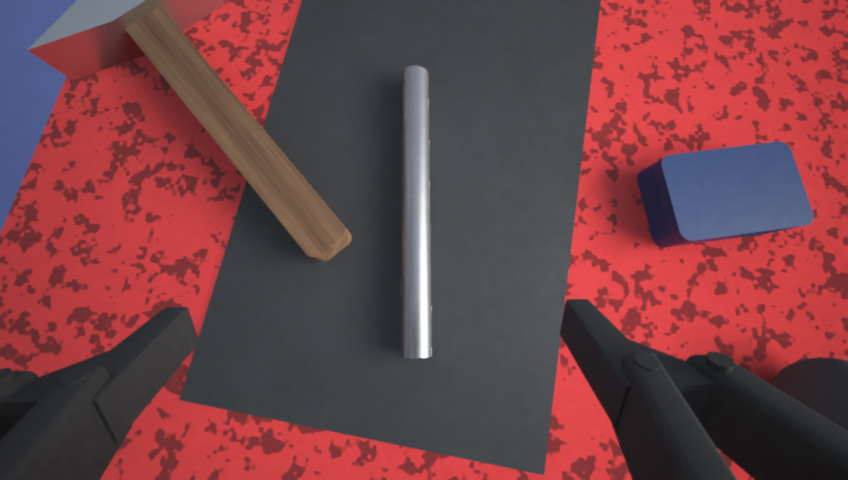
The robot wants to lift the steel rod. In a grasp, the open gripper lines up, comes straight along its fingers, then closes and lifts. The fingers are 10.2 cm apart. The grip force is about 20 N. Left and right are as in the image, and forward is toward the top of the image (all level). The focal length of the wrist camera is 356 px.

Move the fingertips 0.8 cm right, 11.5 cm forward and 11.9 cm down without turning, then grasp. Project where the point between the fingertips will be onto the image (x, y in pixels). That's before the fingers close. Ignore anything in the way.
[414, 138]

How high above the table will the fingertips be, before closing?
2.1 cm

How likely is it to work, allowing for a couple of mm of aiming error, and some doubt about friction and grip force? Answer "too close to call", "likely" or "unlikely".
unlikely

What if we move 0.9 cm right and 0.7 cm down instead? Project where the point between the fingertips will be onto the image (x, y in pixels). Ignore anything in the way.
[412, 320]

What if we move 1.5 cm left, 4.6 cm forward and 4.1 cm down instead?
[356, 203]

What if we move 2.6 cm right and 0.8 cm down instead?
[469, 320]

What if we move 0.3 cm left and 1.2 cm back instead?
[368, 365]

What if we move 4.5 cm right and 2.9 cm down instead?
[514, 318]

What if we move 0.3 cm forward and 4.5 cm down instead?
[391, 308]

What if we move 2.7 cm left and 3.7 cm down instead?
[319, 317]
